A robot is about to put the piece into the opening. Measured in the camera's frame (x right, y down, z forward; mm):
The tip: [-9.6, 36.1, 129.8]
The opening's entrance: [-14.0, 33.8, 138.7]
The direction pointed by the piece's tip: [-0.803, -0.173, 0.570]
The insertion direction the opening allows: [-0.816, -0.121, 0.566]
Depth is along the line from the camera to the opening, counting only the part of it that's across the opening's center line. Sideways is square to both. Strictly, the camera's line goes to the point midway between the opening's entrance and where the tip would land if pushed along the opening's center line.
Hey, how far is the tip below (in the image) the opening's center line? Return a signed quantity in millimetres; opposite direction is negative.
+3.0
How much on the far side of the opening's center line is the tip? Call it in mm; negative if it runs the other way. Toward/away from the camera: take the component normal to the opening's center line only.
-4.0
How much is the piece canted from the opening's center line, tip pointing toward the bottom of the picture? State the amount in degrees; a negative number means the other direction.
-3
